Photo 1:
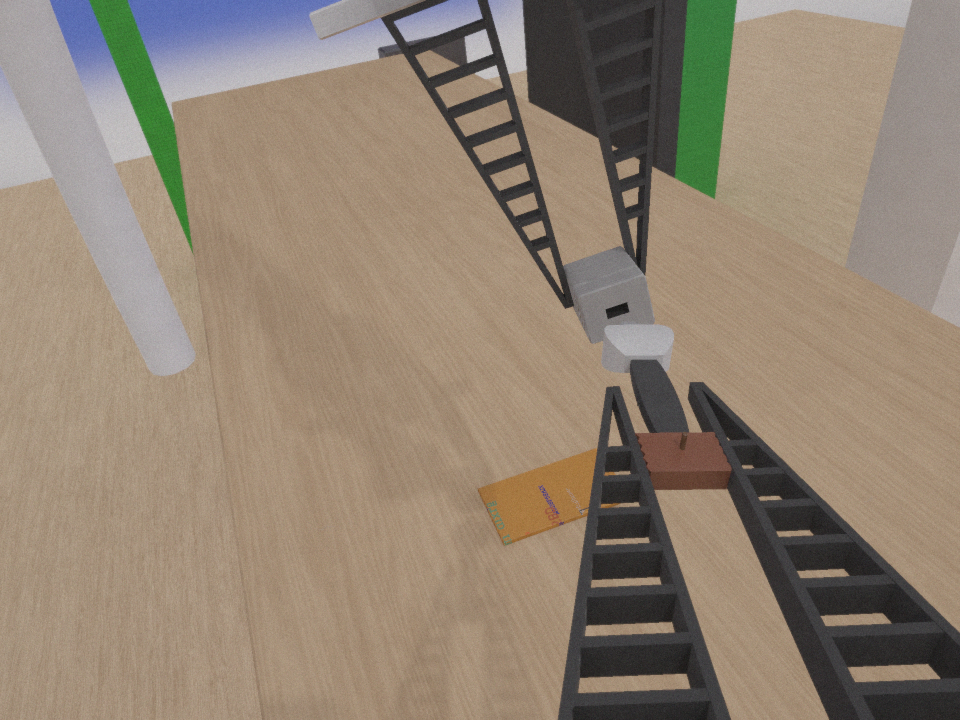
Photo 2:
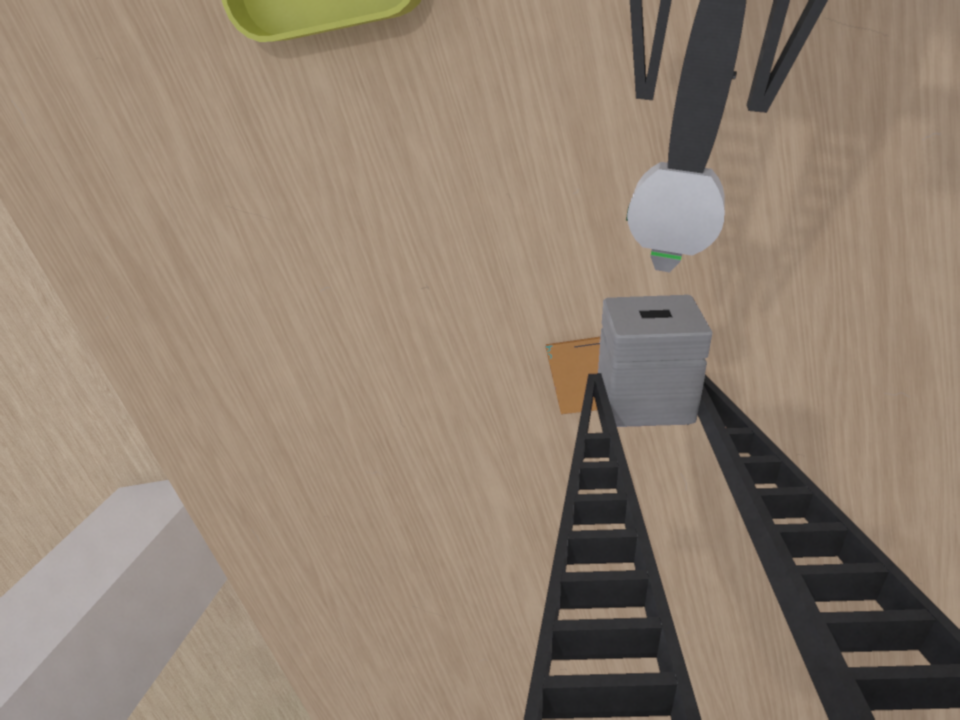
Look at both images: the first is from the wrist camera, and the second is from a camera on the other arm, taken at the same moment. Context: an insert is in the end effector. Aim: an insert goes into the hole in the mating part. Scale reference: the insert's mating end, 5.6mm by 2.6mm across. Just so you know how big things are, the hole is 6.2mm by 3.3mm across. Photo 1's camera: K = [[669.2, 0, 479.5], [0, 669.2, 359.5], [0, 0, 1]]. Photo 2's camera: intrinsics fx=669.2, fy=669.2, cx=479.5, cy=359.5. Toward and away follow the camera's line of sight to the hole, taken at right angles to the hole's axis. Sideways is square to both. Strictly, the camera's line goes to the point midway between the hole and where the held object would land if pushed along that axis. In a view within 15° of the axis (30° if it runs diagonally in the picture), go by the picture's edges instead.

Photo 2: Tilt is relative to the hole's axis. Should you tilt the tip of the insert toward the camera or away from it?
away
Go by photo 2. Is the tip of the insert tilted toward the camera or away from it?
toward
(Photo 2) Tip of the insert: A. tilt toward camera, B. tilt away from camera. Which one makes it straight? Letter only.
B
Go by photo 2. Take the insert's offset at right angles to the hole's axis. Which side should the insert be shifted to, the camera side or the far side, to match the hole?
The far side, 1.3 mm.
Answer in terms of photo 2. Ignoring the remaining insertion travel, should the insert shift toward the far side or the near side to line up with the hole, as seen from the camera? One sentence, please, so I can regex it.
It should shift toward the far side.
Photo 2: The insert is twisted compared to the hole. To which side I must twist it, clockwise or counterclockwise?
Counterclockwise
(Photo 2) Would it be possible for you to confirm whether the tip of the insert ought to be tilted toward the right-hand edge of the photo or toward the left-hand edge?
It ought to be tilted toward the right-hand edge.
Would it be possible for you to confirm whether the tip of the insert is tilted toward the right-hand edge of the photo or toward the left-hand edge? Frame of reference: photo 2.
It is tilted toward the left-hand edge.
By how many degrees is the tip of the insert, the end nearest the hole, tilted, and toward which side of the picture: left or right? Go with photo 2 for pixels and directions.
5° to the left
